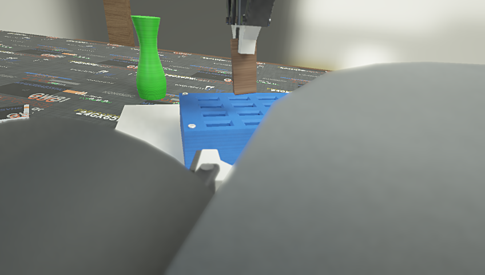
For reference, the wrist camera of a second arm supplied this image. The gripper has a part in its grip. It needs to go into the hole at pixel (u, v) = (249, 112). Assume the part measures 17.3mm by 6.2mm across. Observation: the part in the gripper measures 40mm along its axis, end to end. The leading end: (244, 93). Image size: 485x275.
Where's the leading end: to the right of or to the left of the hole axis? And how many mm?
left, 5.5 mm
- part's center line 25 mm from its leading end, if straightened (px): (247, 59)
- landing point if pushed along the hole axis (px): (242, 114)
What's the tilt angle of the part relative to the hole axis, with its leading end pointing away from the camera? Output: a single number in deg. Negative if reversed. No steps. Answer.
4
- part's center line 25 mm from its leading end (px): (243, 60)
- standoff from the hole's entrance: 18.3 mm
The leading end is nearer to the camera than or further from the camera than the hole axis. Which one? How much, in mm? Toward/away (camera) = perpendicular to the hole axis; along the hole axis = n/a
Hard to tell from this view: probably between 11.0 mm nearer and 1.0 mm nearer. A closer look or another angle would help.
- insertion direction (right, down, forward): [-0.08, 0.88, 0.46]
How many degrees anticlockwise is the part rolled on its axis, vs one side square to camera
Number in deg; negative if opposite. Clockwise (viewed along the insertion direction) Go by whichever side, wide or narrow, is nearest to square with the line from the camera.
13
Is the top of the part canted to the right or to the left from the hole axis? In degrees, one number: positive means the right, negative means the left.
-6
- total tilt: 7 degrees
